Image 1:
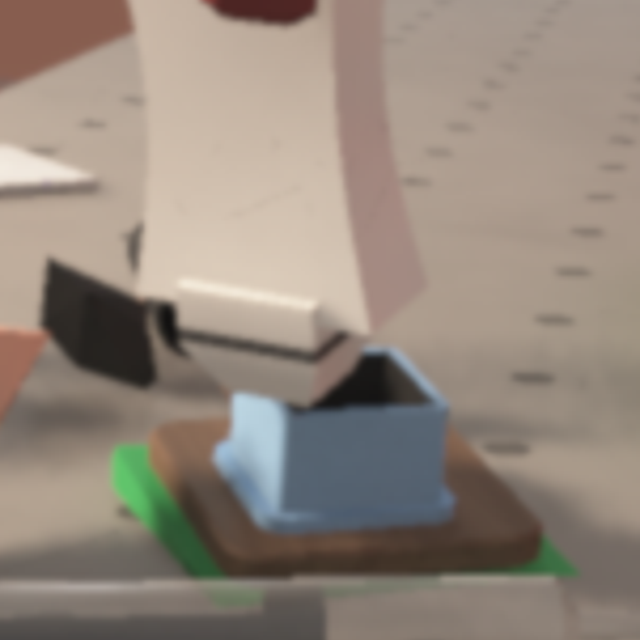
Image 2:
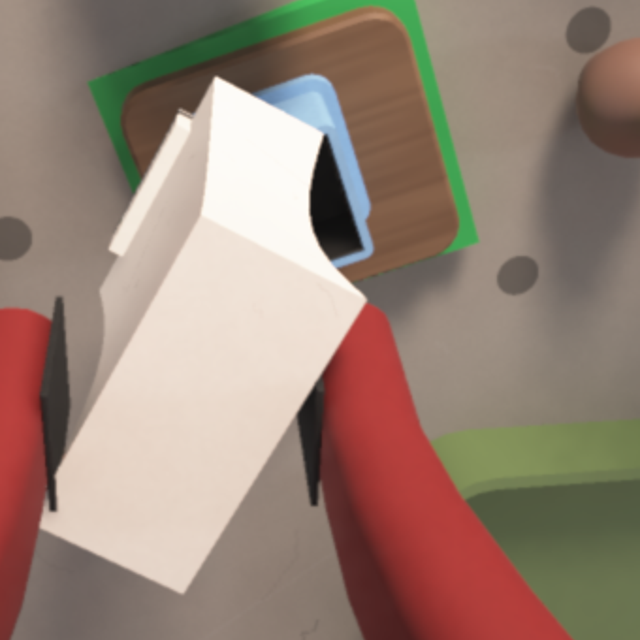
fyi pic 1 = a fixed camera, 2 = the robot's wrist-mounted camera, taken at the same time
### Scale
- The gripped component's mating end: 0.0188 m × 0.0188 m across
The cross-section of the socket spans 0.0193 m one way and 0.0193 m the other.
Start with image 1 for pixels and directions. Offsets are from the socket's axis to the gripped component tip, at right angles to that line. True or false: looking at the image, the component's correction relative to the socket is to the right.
True
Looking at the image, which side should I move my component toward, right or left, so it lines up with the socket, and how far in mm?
Right, 6.5 mm
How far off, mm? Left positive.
6.5 mm
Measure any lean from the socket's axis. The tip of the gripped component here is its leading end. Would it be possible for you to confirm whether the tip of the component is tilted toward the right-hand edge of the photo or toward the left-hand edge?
It is tilted toward the right-hand edge.
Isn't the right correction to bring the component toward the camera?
No
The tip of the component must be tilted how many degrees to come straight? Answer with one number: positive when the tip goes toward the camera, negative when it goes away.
+5°
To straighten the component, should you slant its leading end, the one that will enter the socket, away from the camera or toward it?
toward
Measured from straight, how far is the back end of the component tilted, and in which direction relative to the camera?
5°, toward the camera
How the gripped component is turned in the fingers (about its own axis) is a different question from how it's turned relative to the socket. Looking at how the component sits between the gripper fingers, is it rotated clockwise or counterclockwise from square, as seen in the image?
Clockwise
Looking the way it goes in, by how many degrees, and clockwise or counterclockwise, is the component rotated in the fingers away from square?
It's rotated 28° clockwise away from square.
